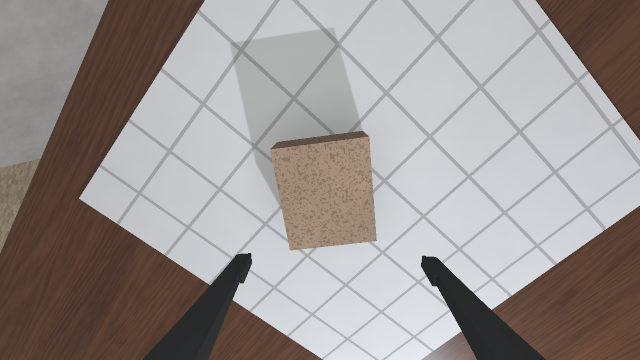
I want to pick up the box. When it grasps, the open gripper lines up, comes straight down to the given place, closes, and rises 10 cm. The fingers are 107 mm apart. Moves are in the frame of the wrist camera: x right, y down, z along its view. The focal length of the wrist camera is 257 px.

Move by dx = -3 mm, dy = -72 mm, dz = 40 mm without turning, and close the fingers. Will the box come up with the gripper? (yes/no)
yes

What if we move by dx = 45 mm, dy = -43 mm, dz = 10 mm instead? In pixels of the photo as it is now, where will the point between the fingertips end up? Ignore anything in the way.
(401, 189)

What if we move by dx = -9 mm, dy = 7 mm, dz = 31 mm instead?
(321, 256)

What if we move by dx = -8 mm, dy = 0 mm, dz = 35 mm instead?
(323, 245)

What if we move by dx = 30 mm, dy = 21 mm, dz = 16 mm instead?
(378, 282)
